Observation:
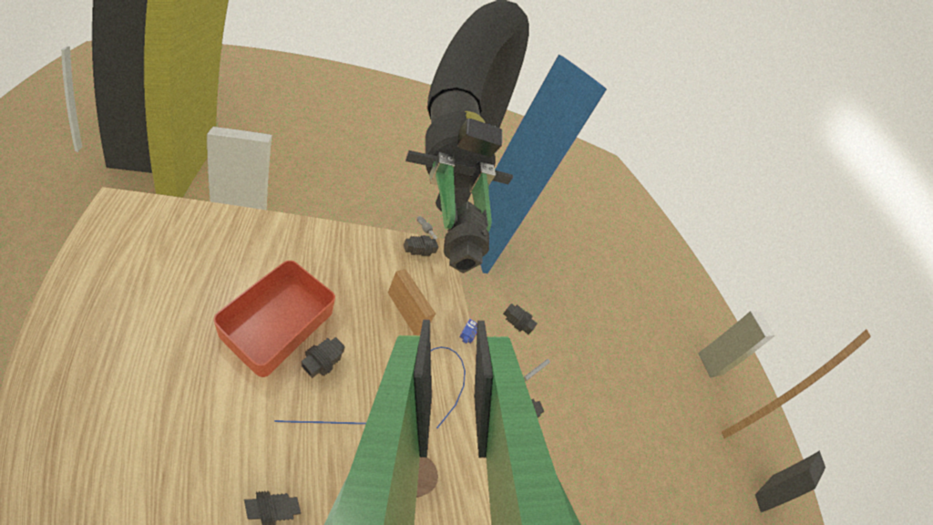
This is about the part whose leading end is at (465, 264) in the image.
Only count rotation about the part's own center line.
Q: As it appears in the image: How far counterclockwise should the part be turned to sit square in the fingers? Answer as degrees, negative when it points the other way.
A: 23
